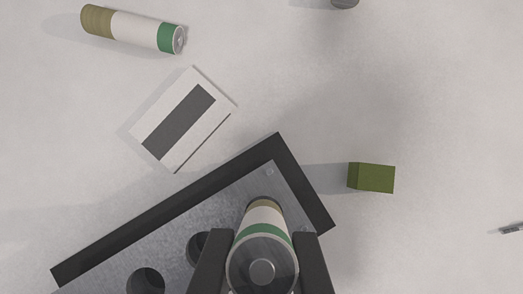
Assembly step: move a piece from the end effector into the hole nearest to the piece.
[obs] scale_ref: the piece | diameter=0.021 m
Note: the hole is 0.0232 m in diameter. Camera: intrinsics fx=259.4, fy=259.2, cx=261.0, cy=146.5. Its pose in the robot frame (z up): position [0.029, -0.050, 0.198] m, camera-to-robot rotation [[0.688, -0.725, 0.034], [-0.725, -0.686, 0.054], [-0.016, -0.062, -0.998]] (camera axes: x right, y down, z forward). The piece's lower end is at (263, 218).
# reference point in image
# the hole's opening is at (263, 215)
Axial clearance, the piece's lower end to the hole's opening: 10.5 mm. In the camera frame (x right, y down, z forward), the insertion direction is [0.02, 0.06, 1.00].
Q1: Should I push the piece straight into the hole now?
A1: Yes. It's lined up and straight, so guide it straight in.

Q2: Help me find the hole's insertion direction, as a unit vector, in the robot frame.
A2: [0.00, 0.00, -1.00]

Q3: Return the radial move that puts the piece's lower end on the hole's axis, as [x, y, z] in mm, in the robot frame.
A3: [-0.5, -0.3, 0.0]

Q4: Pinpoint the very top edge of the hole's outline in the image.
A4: (263, 195)

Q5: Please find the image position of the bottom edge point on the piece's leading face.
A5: (263, 237)

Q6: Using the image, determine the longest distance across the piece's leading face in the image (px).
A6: 38 px

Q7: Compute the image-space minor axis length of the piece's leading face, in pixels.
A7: 38 px

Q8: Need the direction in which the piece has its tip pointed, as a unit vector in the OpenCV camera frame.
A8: [0.02, 0.06, 1.00]

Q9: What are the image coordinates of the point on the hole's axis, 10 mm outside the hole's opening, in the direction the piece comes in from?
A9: (263, 219)

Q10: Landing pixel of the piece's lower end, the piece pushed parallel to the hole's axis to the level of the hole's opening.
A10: (263, 214)
